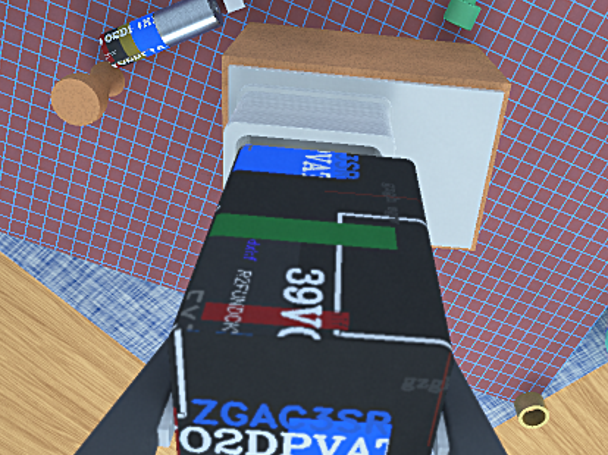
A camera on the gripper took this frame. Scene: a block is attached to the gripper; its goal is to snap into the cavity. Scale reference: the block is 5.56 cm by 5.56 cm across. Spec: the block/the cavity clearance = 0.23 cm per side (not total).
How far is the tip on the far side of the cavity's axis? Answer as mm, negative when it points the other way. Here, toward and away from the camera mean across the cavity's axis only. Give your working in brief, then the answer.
Tip at (321, 228), cavity at (305, 207)
Gap along the axis ≈ 57.7 mm
Pushed straight in, it lands at (326, 165)
Its miss has a component of 44.7 px to the near side
Scale that way ≈ 2.2 px/mm
Offset = 44.7 / 2.2 = 20.3 mm
Answer: -20.3

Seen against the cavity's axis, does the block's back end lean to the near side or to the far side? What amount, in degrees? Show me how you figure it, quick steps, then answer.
If it were straight, the block would be seen about 27° from end-on
It's seen about 31° from end-on
Its back end leans 31 - 27 = 4° to the far side, so its tip points to the near side
Answer: Far side, 4°

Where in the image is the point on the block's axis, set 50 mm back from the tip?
(314, 324)

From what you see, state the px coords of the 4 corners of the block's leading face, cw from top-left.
(237, 143), (417, 159), (393, 301), (237, 289)

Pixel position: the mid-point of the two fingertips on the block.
(312, 351)

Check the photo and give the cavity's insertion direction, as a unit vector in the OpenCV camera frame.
[-0.01, -0.49, 0.87]

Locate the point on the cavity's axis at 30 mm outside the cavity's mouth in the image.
(301, 240)

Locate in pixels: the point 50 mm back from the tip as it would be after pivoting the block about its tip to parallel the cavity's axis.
(314, 314)

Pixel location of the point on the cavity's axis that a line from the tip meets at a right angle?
(295, 278)
